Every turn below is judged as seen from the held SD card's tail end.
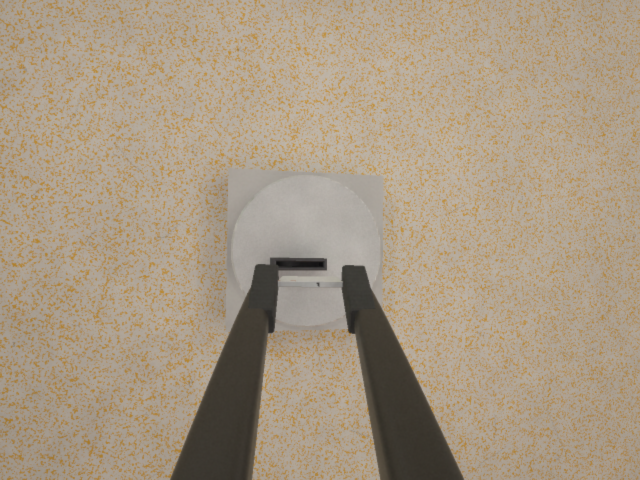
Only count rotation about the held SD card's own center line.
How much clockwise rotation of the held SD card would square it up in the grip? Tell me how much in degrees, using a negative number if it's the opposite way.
0
